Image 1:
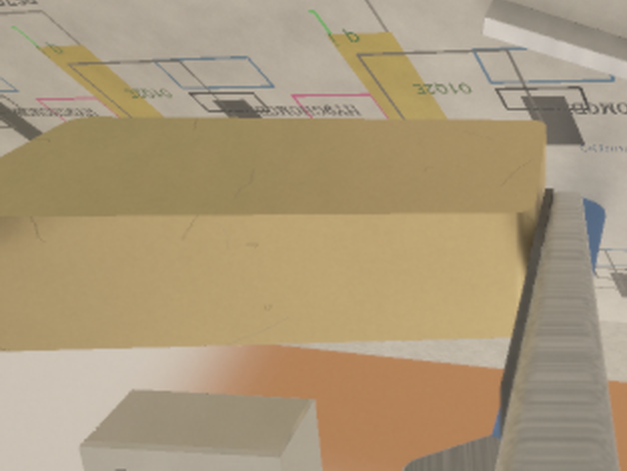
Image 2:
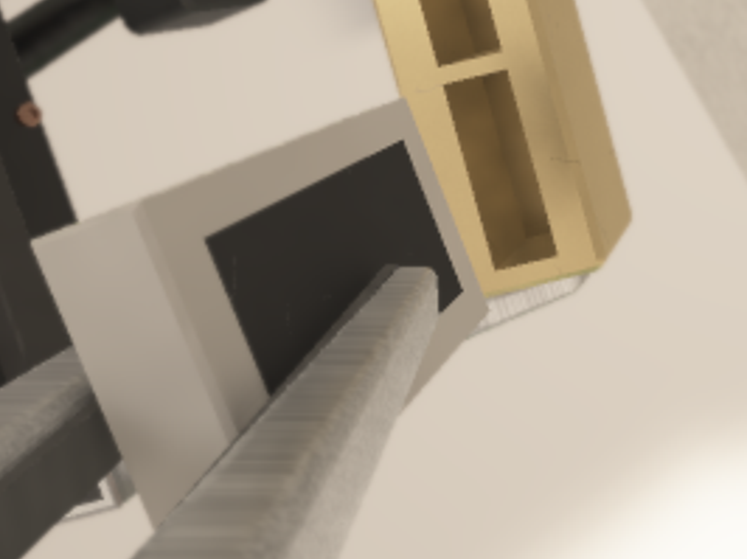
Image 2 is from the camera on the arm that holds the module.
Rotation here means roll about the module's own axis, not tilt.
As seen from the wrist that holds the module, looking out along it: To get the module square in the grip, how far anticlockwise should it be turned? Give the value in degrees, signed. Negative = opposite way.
-21
